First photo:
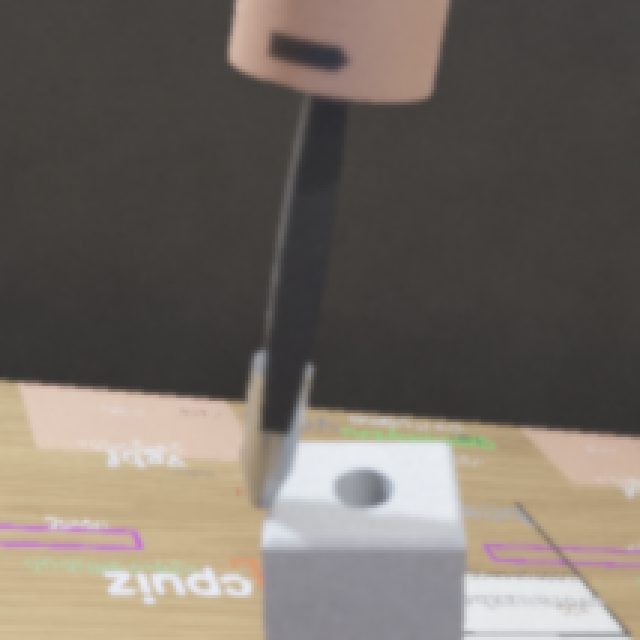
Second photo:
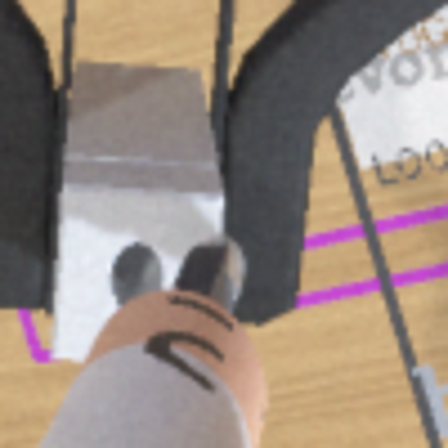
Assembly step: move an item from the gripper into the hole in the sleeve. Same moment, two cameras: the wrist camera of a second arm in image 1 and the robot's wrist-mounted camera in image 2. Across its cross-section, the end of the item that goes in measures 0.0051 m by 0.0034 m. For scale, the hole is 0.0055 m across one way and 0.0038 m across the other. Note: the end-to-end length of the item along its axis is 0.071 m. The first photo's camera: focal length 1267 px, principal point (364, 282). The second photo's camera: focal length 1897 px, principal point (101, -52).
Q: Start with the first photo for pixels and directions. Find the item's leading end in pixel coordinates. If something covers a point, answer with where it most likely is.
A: (260, 500)

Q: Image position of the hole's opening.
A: (364, 486)

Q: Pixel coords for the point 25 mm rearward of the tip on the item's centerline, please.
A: (326, 97)

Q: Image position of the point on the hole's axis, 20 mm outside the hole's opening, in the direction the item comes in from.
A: (364, 174)

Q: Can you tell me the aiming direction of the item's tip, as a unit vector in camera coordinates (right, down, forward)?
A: [-0.17, 0.93, 0.33]

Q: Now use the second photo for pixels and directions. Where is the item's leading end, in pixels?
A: (224, 256)

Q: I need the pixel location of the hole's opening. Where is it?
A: (136, 279)

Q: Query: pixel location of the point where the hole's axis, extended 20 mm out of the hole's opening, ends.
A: (139, 389)

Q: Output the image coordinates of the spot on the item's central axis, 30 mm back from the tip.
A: (165, 415)

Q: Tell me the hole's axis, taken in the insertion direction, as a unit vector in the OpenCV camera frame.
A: [0.01, -0.17, 0.98]

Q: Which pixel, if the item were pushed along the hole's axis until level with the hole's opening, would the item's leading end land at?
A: (224, 255)

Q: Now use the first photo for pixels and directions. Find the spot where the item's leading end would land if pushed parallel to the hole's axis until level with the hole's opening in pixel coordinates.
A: (260, 504)

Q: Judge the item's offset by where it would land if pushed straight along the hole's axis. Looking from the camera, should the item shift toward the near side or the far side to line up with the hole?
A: Far side

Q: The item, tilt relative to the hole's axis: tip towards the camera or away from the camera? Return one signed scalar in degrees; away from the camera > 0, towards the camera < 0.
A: 1

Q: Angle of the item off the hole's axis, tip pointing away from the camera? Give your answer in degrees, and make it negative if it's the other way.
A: 1

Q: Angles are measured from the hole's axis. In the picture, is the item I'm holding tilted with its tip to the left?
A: Yes

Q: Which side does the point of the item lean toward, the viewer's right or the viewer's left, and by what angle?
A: The viewer's left, 10°
